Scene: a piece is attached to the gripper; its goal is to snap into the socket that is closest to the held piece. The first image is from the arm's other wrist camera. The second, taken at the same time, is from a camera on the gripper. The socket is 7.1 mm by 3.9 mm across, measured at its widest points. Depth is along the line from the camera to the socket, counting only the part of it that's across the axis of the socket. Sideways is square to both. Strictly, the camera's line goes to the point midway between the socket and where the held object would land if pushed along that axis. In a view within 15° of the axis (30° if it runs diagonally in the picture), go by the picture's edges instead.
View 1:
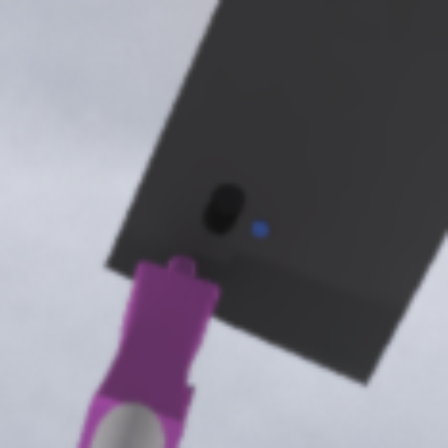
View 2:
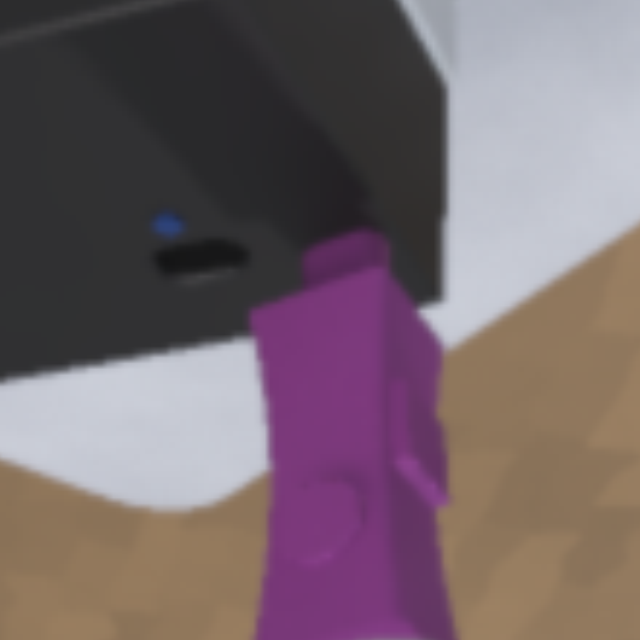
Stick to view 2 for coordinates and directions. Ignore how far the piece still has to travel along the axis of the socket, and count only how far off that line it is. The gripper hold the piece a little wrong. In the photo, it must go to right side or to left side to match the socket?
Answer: Left side
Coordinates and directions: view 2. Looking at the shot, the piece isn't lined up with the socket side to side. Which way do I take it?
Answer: Left
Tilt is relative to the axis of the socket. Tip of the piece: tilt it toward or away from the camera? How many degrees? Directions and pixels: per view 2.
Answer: Toward, 7°
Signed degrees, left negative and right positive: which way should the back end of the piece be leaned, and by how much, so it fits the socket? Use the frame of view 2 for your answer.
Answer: -3°
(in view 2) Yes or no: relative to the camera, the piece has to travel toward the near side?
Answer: No
